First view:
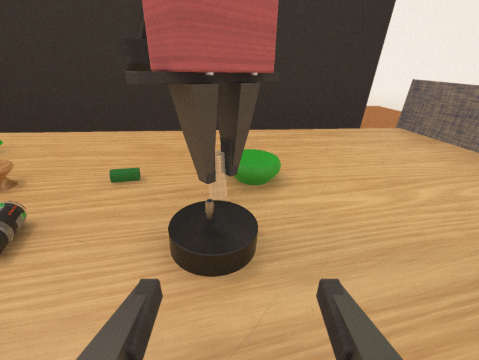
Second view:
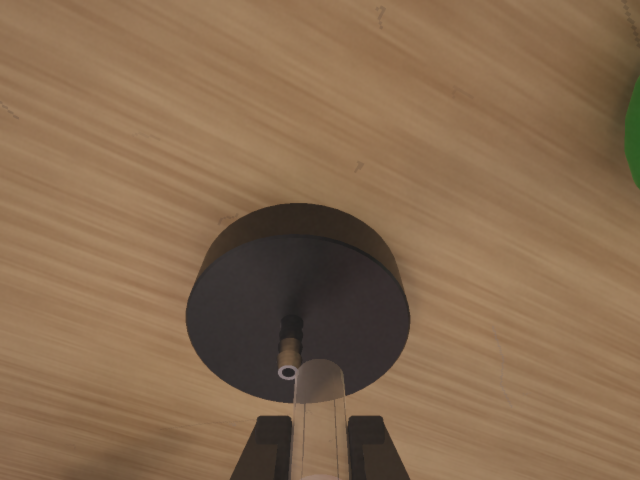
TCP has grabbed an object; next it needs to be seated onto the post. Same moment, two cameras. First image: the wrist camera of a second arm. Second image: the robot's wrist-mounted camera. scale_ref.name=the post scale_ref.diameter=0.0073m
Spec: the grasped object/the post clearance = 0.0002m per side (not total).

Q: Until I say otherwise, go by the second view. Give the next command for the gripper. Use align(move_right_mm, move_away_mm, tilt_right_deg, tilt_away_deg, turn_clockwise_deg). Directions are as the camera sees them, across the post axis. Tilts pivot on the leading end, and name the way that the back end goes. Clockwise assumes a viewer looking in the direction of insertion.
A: align(-8.4, 0.0, 0, 8, 0)
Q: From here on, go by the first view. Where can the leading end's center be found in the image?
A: [218, 196]
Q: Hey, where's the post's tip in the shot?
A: [209, 200]
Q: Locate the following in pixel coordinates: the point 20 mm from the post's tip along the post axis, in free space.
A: [209, 177]
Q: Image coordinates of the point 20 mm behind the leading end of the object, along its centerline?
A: [216, 171]
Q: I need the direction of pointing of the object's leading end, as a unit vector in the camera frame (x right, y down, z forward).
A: [0.04, 0.94, 0.35]
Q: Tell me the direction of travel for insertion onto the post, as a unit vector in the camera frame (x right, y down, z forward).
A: [-0.06, 0.89, 0.44]
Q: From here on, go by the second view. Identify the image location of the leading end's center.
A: [319, 377]
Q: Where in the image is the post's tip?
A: [288, 372]
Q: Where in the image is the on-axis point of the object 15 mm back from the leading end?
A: [319, 421]
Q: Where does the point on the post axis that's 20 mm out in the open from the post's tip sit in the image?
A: [283, 440]
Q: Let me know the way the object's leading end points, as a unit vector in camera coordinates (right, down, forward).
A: [-0.01, -0.39, 0.92]
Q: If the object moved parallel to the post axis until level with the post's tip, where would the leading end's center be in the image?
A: [319, 373]
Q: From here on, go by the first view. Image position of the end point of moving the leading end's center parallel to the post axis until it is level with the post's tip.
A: [218, 197]
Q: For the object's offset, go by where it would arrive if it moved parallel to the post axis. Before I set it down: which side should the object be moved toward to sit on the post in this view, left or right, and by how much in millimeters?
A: Left, 6.9 millimeters
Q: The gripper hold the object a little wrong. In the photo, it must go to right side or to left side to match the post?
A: Left side
